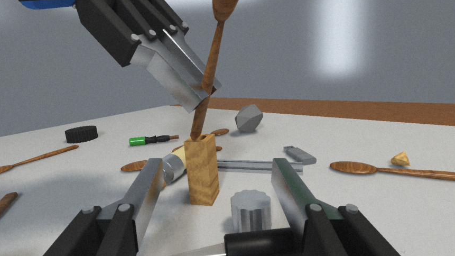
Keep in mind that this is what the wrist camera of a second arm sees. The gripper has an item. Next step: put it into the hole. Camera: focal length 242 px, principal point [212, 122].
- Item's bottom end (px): [194, 138]
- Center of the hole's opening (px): [199, 137]
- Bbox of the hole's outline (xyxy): [193, 135, 206, 140]
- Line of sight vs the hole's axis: 74.6°
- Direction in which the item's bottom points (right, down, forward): [-0.21, 0.77, 0.60]
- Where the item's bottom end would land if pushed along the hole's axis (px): [195, 141]
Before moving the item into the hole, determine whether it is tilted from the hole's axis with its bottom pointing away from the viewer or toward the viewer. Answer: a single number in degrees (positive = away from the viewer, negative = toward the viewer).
27.5
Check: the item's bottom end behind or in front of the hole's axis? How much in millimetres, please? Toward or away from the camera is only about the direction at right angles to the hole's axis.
Hard to tell from this view: probably between 15 mm in front and 1 mm in front. I'd look again from closer, or from another side.
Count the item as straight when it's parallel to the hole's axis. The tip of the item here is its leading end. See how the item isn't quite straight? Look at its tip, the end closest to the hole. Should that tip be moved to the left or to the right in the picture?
Right
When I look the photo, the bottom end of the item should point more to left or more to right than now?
right
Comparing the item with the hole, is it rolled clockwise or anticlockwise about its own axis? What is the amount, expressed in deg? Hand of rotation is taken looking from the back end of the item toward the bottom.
Hard to tell from this view: somewhere between 39.0° clockwise and 5.0° clockwise. A closer look or another angle would help.
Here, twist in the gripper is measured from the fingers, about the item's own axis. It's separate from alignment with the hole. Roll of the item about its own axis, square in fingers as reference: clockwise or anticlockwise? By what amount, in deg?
Hard to tell from this view: probably between 19.0° clockwise and 16.0° anticlockwise. I'd look again from closer, or from another side.
